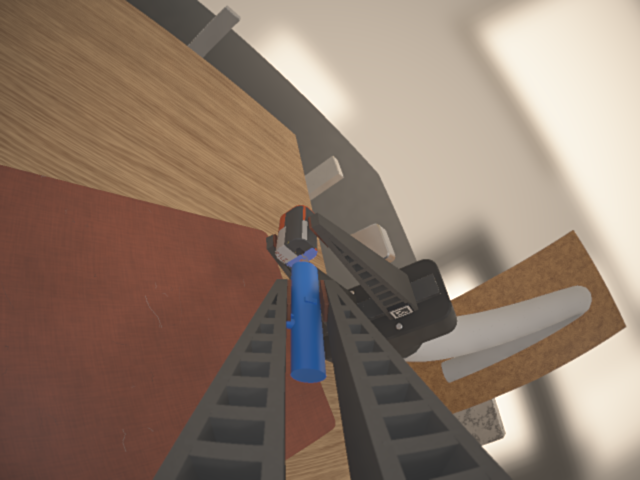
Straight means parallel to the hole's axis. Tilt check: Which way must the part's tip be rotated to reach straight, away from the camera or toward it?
The tip must be rotated 8° toward the camera.
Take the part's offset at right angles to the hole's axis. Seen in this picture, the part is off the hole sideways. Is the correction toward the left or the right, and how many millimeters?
Toward the left, 2 mm
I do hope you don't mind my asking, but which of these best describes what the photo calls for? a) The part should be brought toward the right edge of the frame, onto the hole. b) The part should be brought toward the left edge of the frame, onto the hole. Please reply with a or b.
b
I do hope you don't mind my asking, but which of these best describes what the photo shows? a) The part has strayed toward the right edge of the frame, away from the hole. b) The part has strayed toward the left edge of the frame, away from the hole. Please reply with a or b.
a
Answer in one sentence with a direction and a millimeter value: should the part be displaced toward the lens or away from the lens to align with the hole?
It should be displaced 3 mm away from the lens.
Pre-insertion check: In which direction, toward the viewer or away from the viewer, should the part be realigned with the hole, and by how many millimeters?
Away from the viewer, 3 mm
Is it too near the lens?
Yes
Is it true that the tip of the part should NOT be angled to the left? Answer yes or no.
yes
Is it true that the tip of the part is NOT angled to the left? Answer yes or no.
no
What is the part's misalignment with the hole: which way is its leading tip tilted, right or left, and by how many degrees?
Left, 2 degrees
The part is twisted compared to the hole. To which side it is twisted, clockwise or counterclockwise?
Counterclockwise
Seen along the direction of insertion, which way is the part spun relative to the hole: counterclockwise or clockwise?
It's spun counterclockwise.
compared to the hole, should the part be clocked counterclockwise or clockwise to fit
clockwise
